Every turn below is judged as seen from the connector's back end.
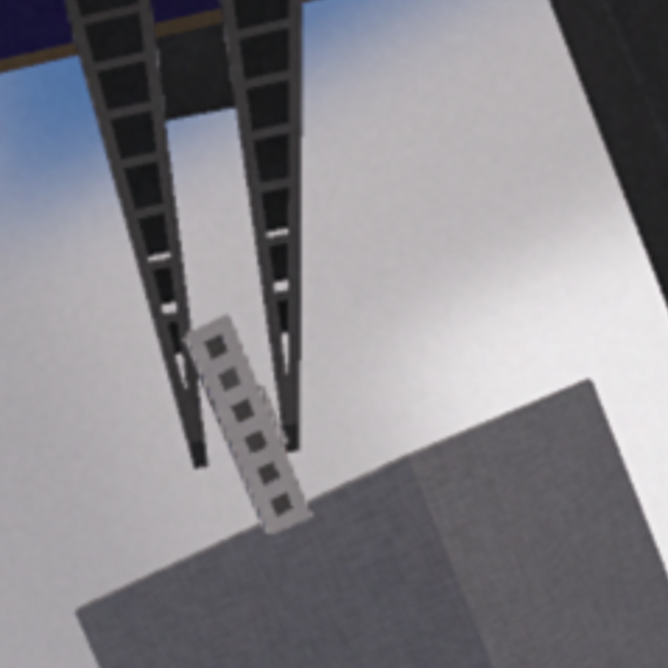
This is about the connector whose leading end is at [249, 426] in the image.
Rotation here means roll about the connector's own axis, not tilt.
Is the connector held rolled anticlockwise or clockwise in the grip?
Clockwise
